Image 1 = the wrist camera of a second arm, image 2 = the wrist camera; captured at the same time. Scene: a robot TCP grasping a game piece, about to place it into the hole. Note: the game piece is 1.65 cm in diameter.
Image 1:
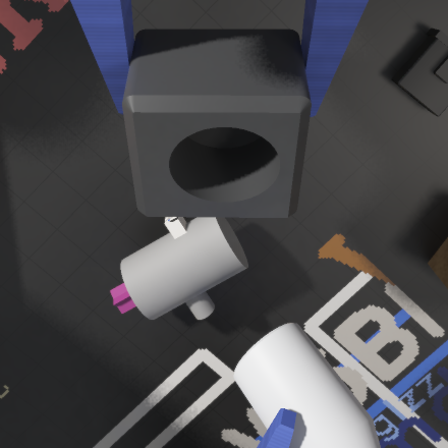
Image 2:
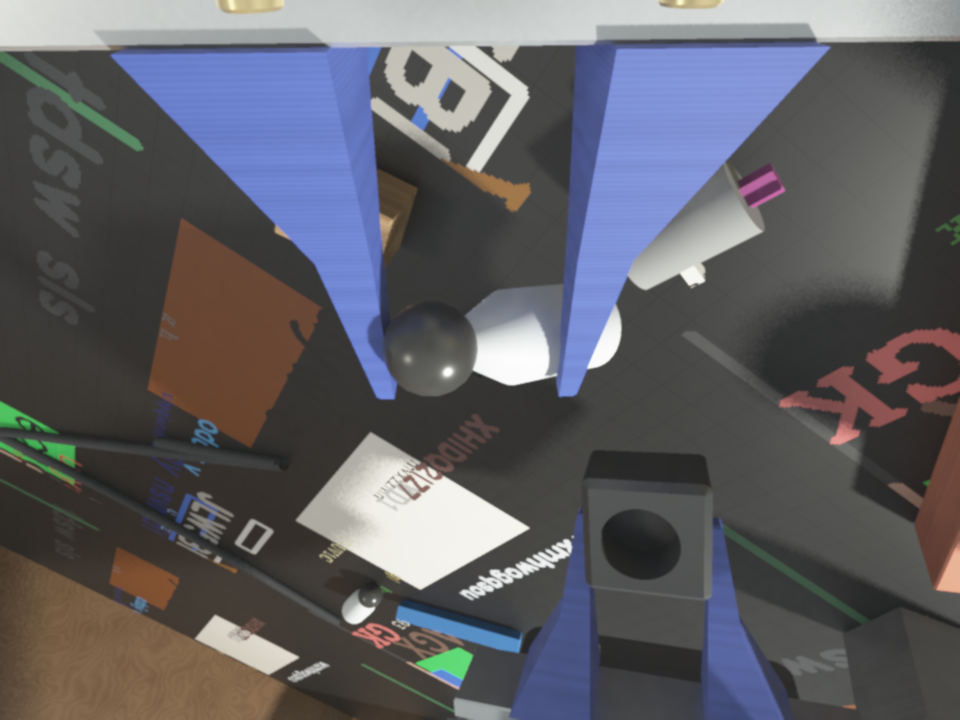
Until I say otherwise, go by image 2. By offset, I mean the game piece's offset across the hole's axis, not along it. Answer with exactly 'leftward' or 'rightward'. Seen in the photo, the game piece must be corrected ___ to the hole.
rightward

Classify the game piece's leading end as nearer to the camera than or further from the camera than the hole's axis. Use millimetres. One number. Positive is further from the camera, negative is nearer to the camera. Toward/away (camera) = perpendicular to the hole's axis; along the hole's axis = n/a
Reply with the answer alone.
-46.0

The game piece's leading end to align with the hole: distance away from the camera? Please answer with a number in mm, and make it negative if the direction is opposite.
46.0

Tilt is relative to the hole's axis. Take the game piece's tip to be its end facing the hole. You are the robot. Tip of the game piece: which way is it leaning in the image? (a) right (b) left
a

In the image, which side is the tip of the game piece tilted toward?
Right

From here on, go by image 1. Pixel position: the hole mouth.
(224, 167)

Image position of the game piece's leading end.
(265, 350)

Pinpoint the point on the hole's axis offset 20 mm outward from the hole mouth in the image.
(224, 287)

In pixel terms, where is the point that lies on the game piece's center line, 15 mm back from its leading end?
(315, 419)

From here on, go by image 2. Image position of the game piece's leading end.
(588, 324)

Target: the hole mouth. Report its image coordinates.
(639, 544)

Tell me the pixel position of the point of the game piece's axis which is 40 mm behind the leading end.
(409, 352)

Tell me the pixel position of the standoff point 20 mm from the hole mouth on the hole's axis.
(635, 603)

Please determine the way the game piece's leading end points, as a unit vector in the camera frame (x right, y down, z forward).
[0.79, -0.14, 0.59]

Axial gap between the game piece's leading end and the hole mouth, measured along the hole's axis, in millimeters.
4.6 mm

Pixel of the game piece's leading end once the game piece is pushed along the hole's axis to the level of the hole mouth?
(591, 320)

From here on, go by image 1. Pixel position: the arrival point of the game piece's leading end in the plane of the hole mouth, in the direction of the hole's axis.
(264, 327)
